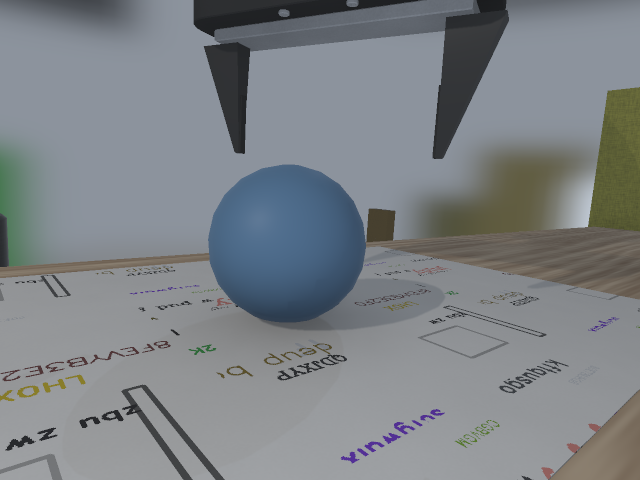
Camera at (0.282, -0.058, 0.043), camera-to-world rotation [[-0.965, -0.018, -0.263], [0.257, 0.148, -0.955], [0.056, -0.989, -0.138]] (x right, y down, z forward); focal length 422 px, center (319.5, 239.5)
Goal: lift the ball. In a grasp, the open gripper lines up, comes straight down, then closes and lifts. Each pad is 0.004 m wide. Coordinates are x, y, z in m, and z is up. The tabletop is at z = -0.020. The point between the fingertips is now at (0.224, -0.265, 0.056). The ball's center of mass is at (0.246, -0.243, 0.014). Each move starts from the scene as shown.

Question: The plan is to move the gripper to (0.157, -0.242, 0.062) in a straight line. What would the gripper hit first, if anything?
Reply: Nothing

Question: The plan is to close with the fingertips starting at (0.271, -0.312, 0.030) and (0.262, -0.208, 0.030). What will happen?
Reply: It slips out as the fingers close.

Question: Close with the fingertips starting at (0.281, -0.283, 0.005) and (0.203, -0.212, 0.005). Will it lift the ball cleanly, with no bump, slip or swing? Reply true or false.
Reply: true

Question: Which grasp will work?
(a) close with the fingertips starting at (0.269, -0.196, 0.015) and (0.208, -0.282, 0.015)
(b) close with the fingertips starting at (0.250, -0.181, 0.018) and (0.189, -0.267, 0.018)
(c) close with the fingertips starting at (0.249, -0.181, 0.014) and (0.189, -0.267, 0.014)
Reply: (a)
